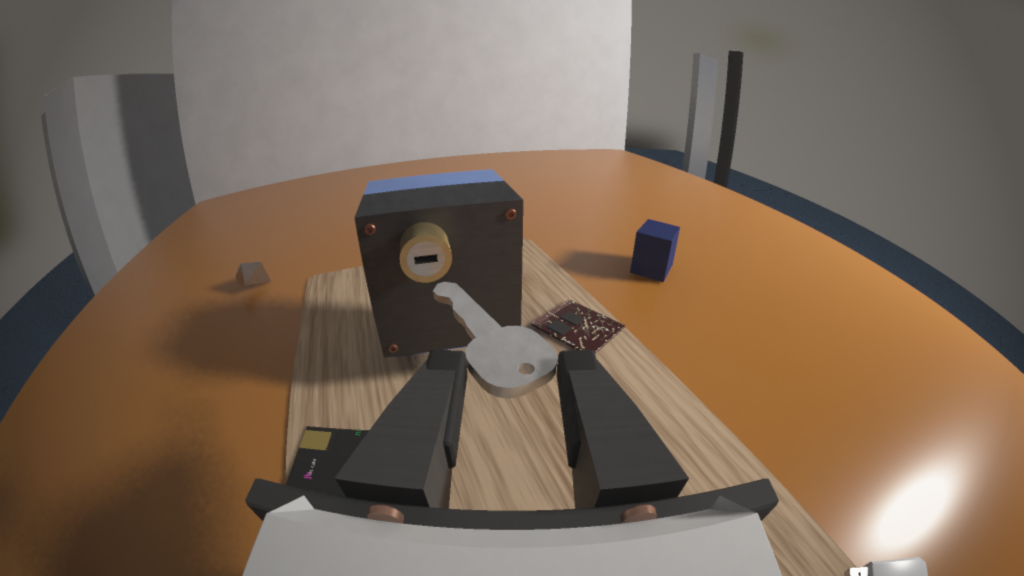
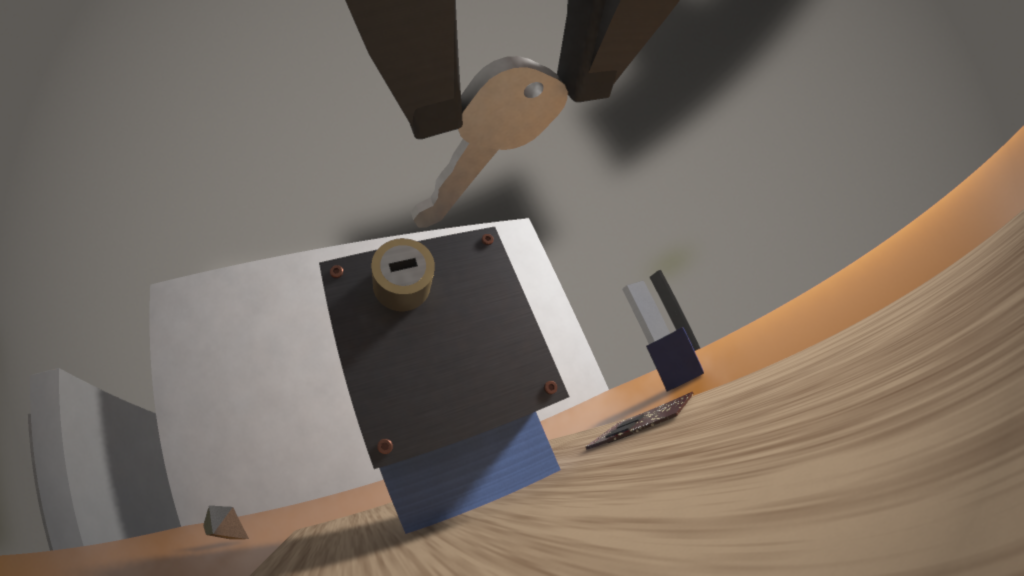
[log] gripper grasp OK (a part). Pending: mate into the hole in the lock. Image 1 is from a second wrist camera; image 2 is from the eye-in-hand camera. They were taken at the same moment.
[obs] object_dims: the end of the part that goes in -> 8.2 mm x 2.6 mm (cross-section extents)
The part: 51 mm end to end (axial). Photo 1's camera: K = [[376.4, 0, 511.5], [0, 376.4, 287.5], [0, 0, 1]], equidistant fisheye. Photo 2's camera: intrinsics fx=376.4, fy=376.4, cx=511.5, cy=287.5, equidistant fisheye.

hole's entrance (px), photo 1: [425, 259]
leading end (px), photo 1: [441, 286]
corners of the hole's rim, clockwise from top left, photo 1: [413, 256], [437, 254], [437, 261], [414, 264]
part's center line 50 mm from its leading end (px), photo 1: [534, 382]
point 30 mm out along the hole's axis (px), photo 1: [431, 301]
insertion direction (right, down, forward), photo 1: [-0.26, -0.49, 0.83]
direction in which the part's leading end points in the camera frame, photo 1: [-0.56, -0.45, 0.70]
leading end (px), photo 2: [421, 223]
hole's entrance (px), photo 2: [403, 265]
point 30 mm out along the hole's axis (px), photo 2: [409, 203]
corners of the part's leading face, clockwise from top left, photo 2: [415, 218], [423, 219], [426, 227], [418, 227]
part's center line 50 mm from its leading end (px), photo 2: [541, 71]
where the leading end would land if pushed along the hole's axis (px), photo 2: [415, 263]
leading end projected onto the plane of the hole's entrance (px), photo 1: [435, 258]
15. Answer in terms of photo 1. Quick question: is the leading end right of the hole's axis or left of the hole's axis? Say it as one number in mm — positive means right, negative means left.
3.7
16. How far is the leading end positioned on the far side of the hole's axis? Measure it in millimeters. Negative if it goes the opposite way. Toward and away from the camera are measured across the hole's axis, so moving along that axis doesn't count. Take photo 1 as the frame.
0.4
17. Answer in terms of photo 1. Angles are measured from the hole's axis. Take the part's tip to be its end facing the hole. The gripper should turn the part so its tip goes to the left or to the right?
So the tip goes to the right.
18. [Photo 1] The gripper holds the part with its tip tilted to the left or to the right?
The tip is tilted to the left.
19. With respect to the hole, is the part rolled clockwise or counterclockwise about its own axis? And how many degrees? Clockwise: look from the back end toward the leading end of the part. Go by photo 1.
0°
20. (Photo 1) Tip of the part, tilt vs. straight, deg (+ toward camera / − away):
3°
